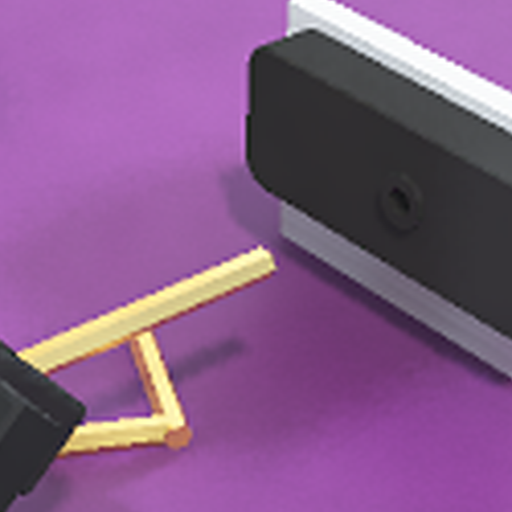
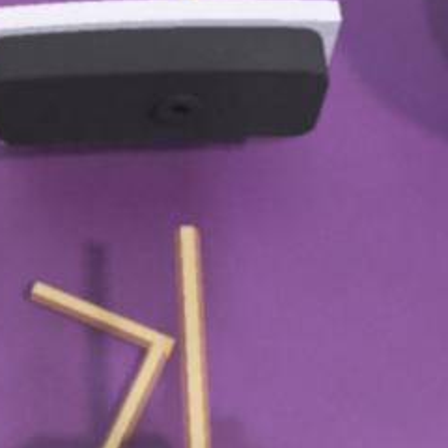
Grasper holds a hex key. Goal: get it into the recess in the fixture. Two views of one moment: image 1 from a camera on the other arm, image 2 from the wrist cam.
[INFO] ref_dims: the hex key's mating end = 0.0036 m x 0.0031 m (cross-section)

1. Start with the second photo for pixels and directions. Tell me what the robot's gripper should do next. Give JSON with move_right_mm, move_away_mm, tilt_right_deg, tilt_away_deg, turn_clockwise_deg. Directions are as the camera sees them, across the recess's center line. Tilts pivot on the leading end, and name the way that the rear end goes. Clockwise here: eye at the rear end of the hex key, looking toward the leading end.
{"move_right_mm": 0.0, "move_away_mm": -0.1, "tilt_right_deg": 0, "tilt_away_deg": 0, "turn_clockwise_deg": 0}
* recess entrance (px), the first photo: (399, 202)
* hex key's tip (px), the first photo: (267, 262)
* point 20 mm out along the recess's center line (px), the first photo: (274, 257)
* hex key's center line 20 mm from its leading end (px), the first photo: (130, 321)
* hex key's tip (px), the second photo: (186, 230)
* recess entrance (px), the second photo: (179, 111)
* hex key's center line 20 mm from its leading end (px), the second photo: (193, 358)
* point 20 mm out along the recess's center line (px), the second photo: (186, 222)
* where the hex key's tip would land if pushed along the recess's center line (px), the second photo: (179, 111)
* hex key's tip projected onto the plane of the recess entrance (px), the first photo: (399, 203)
